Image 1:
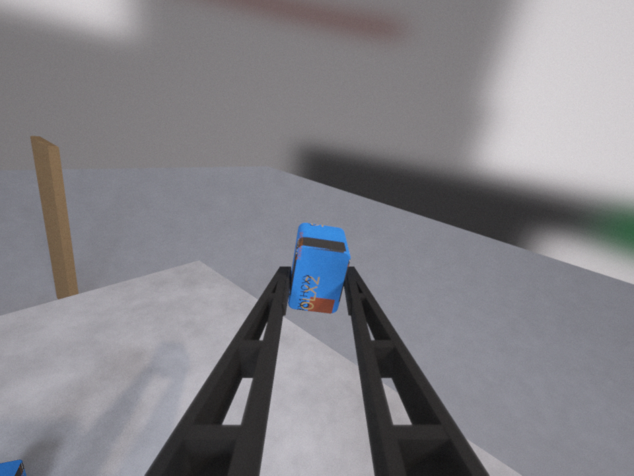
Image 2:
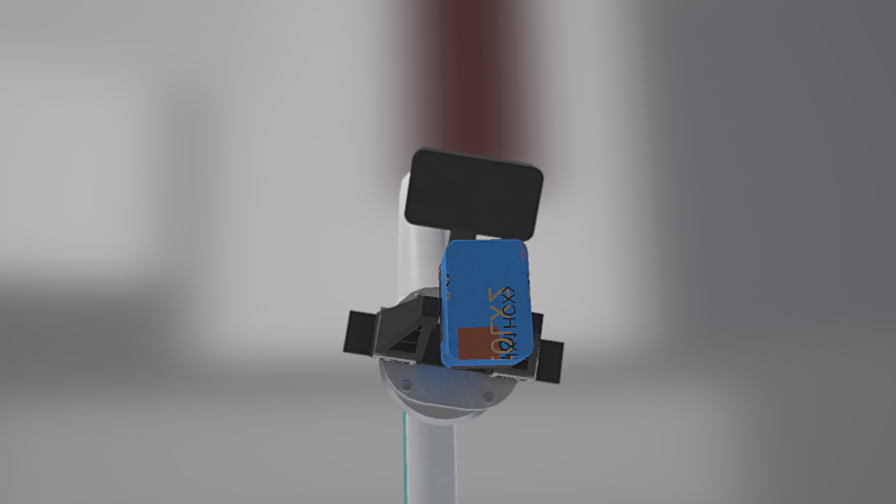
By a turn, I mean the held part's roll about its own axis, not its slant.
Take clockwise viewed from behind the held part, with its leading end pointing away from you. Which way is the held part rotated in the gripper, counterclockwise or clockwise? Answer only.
Clockwise
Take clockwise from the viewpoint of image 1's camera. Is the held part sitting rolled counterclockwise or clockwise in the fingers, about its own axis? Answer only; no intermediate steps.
Clockwise
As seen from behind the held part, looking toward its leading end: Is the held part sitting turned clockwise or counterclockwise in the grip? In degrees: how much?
10° clockwise
